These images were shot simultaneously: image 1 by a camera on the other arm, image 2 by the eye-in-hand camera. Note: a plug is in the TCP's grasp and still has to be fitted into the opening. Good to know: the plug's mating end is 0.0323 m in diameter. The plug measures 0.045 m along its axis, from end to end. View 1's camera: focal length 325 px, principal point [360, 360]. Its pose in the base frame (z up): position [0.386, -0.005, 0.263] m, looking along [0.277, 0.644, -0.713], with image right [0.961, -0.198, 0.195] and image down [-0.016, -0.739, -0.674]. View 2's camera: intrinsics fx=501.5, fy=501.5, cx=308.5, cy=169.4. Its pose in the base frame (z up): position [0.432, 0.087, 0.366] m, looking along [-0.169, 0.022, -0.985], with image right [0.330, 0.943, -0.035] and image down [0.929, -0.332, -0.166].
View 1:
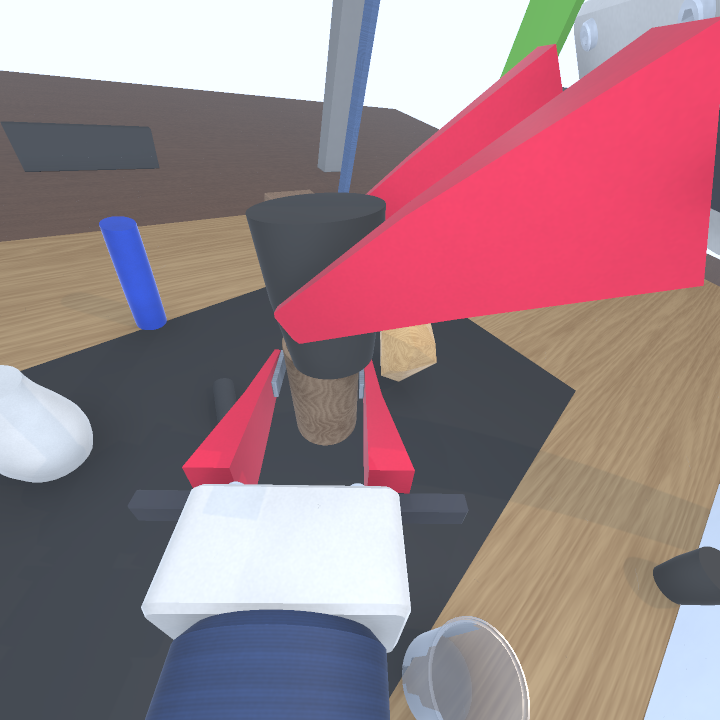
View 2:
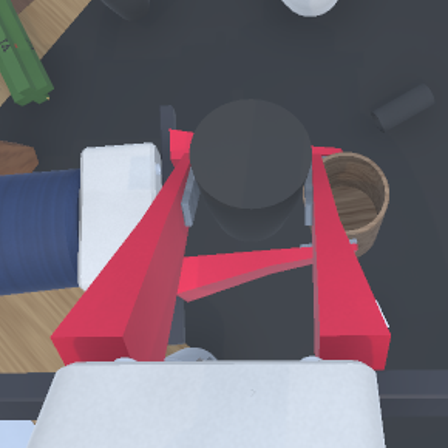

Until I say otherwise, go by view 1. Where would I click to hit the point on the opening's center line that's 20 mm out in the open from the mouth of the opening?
[318, 304]
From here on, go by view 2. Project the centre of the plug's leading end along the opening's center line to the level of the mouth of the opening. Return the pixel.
[262, 223]
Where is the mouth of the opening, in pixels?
[345, 192]
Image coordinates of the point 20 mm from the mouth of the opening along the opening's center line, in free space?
[346, 177]
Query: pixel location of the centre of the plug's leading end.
[251, 206]
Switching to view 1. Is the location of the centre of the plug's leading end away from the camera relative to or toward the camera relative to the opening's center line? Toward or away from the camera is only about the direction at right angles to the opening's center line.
Toward
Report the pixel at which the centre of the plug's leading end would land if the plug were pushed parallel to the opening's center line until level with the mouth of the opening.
[334, 402]
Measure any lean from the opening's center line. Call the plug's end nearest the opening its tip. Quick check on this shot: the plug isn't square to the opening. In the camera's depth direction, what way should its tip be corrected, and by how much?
Away from the camera, 10°
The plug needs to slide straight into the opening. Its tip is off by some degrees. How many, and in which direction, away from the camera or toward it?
10 degrees, toward the camera.
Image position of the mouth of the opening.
[321, 339]
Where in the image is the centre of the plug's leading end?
[333, 353]
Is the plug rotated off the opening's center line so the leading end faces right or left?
Right
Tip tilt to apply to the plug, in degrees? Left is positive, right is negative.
+3°
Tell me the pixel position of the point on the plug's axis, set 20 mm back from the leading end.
[326, 298]
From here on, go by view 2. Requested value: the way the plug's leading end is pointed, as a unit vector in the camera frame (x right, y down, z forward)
[-0.10, 0.41, 0.91]
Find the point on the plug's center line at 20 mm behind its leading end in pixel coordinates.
[251, 185]
